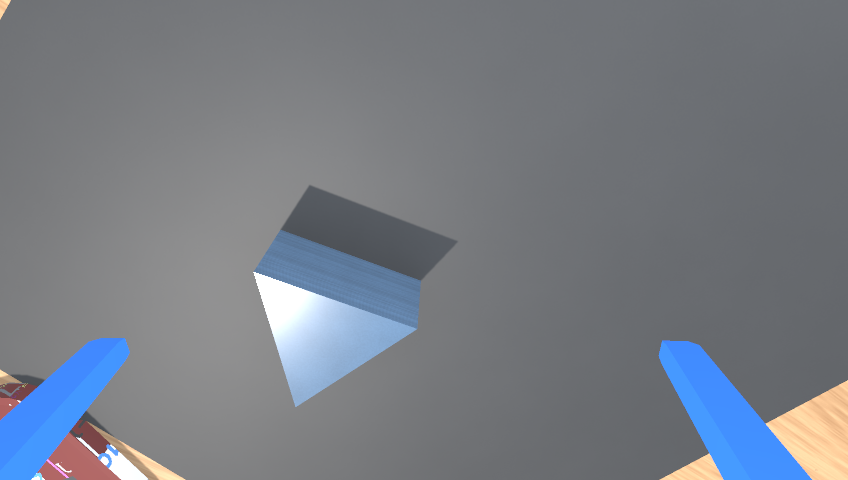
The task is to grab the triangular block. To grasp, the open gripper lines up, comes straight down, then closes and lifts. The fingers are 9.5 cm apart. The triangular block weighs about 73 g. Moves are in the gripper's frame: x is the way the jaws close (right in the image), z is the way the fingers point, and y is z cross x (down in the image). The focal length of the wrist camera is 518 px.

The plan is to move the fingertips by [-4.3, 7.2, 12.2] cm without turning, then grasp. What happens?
It's held firmly, and lifts cleanly.
